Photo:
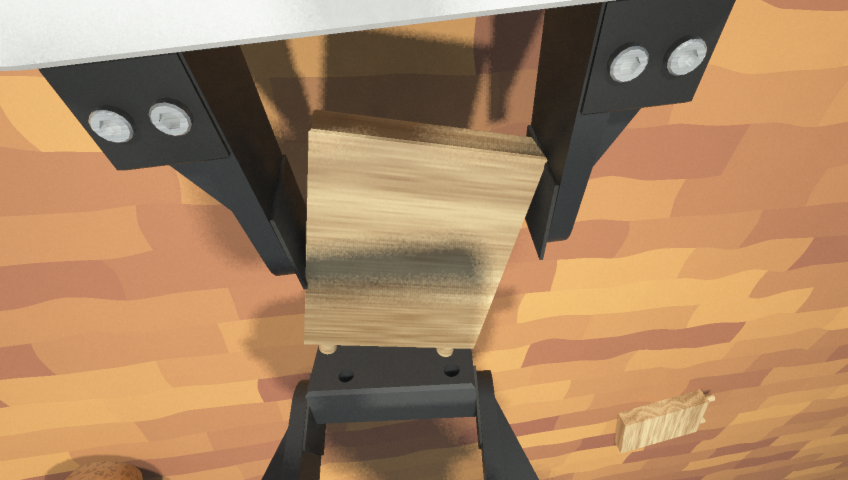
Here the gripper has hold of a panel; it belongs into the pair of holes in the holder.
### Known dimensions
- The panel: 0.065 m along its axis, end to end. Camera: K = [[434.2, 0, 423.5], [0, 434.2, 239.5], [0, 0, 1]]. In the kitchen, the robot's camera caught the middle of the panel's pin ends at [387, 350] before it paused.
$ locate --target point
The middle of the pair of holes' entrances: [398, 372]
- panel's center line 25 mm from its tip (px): [400, 285]
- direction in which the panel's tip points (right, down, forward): [-0.18, 0.78, 0.60]
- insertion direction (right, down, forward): [0.09, 0.80, 0.59]
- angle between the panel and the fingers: 19°
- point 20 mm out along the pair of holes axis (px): [389, 328]
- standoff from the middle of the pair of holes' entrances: 15.4 mm
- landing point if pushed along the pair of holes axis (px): [394, 383]
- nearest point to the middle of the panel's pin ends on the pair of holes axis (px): [391, 339]
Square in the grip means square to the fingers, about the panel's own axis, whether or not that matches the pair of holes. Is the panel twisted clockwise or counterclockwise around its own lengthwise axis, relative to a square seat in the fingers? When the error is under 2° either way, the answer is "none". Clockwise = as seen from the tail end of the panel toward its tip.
none
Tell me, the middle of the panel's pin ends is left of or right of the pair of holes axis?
left
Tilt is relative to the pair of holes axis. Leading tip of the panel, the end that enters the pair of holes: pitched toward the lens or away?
Away
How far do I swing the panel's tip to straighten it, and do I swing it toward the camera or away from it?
4°, toward the camera
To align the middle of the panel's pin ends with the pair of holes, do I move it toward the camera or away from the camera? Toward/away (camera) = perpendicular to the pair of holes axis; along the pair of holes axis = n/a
away
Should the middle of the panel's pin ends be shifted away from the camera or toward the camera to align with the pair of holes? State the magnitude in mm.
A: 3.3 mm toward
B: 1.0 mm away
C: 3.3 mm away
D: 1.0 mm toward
C
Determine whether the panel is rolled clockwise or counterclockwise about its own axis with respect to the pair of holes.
counterclockwise
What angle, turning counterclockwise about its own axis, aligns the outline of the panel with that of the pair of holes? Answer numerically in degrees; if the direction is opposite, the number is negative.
-7
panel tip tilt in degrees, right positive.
-15
